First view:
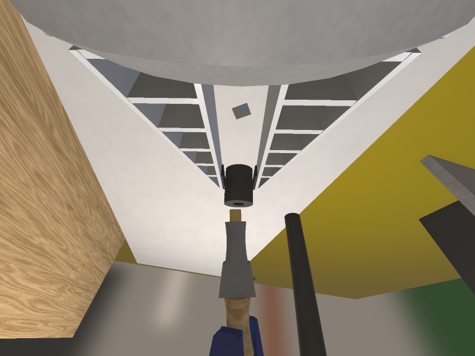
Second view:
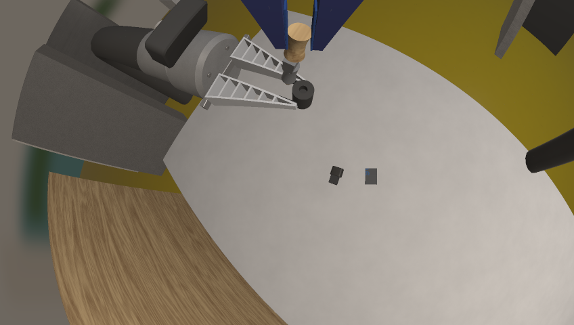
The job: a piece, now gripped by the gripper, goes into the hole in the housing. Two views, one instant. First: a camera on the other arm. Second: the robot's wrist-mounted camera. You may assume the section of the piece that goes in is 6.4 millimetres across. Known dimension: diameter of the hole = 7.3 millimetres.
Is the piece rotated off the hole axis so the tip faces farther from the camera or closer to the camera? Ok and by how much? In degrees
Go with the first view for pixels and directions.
7 degrees closer
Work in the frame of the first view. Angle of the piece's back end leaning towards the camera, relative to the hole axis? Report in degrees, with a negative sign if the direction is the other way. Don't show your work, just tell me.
-7
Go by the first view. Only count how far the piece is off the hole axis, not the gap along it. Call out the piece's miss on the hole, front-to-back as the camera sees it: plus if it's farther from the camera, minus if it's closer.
-13 mm
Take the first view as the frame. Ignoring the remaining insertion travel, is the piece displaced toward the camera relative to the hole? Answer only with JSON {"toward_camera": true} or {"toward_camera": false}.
{"toward_camera": true}
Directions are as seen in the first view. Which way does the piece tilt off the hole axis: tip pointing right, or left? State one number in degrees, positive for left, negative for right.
3
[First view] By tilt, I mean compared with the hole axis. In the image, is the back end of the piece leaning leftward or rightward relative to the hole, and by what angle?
Rightward, 3°
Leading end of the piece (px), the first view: (235, 209)
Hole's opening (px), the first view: (238, 204)
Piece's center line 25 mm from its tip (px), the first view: (236, 258)
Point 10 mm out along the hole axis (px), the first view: (238, 220)
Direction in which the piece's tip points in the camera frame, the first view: [-0.02, -0.96, 0.28]
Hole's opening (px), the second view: (303, 89)
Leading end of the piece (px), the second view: (287, 81)
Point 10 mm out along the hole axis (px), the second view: (303, 84)
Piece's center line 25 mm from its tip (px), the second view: (291, 66)
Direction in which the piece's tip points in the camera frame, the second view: [-0.10, 0.08, 0.99]
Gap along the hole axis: 0.006 m
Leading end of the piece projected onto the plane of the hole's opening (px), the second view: (288, 85)
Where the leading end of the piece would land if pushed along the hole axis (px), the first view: (235, 198)
